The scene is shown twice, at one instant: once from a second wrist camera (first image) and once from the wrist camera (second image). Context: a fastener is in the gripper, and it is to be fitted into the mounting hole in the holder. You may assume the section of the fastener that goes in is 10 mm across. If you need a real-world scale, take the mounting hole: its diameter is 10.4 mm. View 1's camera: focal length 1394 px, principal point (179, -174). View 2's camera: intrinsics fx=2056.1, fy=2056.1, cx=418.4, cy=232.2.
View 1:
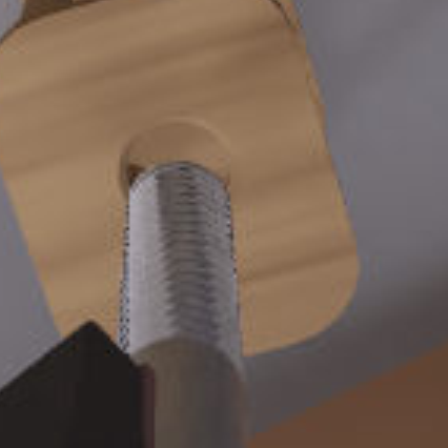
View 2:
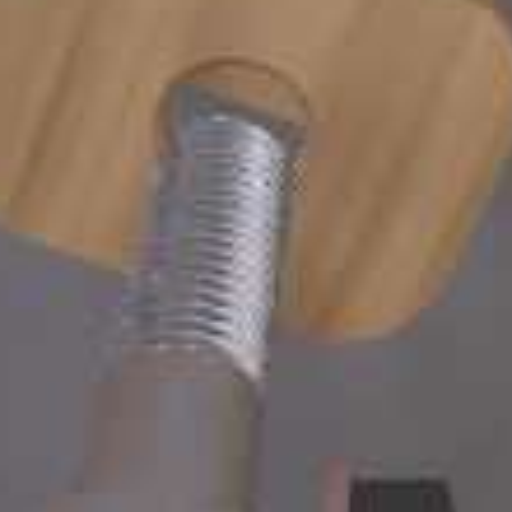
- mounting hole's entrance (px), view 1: (179, 173)
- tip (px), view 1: (179, 206)
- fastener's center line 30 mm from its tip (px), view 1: (179, 409)
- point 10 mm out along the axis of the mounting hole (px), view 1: (178, 224)
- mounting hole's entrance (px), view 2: (234, 132)
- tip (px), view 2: (225, 174)
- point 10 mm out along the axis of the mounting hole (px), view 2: (222, 200)
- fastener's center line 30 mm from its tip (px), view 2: (178, 425)
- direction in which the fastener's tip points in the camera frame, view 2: [0.01, -0.51, 0.86]
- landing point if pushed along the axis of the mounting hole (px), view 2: (232, 131)
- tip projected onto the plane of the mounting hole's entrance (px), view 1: (179, 174)

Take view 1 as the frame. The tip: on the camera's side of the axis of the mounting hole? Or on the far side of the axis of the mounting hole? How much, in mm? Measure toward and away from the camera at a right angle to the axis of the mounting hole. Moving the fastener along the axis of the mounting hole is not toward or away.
far side, 0.1 mm
